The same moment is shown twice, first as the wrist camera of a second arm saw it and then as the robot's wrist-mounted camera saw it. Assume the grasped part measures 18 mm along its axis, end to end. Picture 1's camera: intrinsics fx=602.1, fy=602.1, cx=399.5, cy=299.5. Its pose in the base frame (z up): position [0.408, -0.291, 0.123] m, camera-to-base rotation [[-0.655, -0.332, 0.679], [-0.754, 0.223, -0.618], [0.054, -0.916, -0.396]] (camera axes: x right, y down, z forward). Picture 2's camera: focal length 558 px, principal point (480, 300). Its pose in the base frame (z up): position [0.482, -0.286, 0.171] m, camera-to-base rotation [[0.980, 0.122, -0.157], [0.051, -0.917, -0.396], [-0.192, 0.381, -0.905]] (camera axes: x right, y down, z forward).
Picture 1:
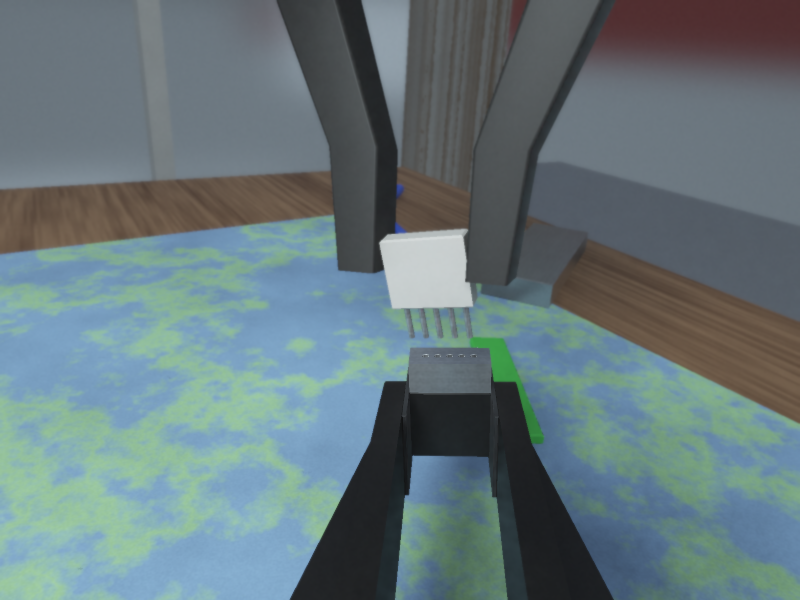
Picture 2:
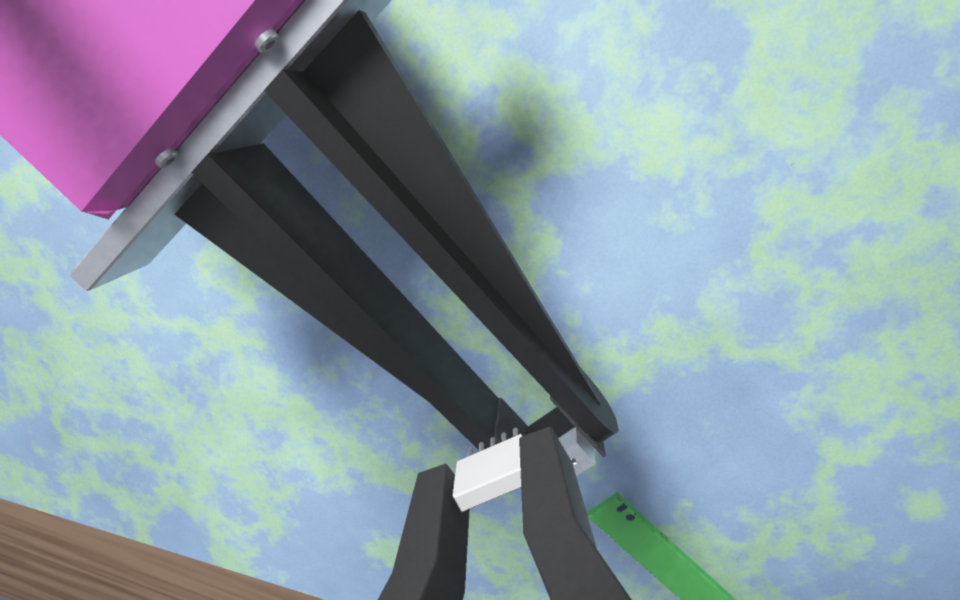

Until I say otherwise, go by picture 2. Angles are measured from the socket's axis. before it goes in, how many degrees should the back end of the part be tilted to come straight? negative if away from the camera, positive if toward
-5°
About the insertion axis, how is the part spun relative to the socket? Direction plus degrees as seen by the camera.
CW 15°
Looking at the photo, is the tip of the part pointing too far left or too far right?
It's pointing too far left.
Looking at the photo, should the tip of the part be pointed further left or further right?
It should be pointed further right.
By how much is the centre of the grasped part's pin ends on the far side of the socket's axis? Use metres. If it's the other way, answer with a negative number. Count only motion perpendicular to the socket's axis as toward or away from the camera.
-0.0172
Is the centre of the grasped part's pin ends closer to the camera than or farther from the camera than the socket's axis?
closer
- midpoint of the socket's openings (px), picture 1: (449, 355)
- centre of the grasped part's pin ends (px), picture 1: (440, 337)
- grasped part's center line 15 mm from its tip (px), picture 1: (426, 253)
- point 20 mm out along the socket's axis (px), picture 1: (449, 267)
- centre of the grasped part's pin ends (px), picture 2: (492, 439)
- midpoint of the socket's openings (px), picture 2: (557, 471)
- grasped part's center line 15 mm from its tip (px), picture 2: (492, 480)
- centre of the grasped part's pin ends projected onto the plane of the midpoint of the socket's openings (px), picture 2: (500, 401)
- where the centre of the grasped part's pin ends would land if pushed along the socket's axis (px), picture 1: (441, 417)
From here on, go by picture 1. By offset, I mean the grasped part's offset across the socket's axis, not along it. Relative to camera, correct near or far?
Far
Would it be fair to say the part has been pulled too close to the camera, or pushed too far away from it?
pulled
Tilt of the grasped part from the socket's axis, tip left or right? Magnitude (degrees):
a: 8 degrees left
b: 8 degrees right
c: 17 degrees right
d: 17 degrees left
b
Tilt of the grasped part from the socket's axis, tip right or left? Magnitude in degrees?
right, 8 degrees
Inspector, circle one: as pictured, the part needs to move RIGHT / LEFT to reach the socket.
Right
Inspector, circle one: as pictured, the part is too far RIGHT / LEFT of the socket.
Left
